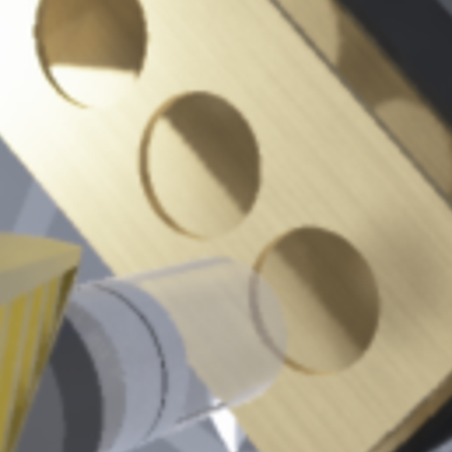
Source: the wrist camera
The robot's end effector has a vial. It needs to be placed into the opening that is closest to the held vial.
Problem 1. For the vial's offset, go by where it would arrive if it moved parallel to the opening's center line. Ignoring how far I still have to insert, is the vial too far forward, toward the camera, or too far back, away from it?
It's too far forward.
